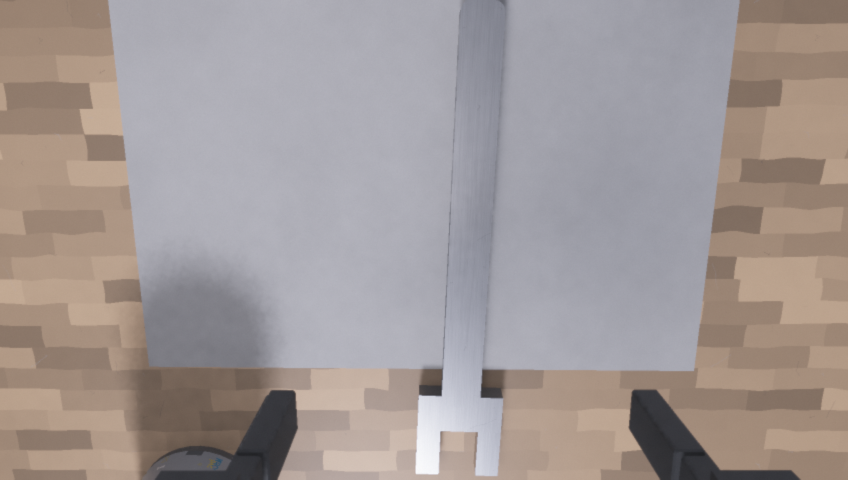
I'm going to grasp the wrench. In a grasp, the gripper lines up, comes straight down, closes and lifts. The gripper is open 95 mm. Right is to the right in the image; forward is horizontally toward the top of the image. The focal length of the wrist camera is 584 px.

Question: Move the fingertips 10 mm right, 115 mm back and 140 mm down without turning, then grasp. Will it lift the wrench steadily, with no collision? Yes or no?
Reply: No
